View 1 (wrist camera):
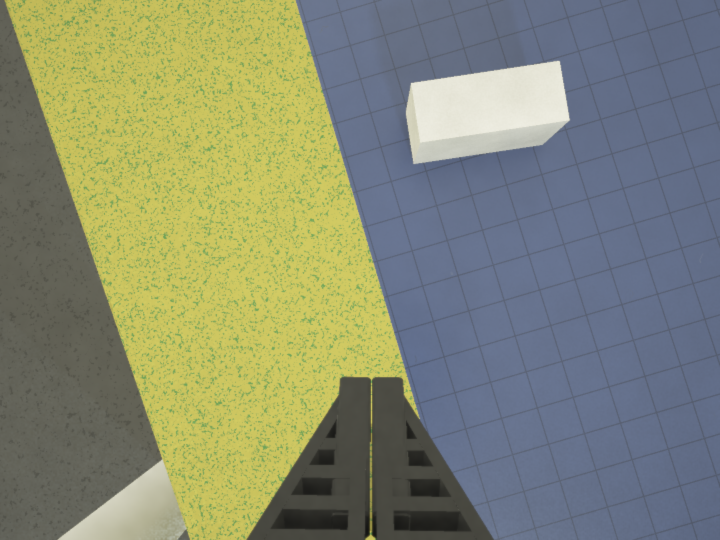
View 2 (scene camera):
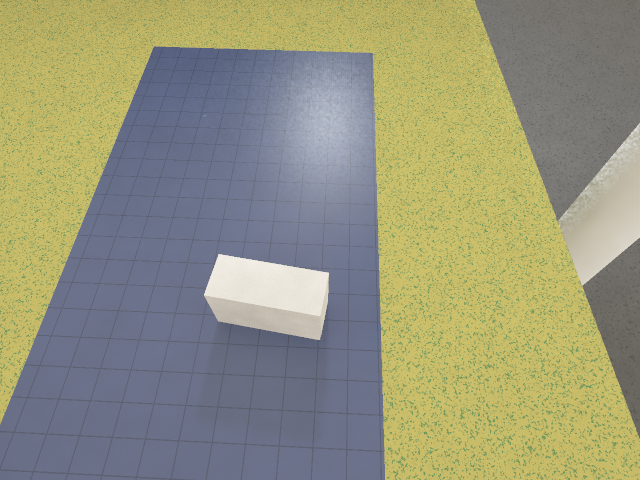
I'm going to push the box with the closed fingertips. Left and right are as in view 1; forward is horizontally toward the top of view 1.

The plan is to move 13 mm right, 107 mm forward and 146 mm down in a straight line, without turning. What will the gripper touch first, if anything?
The box
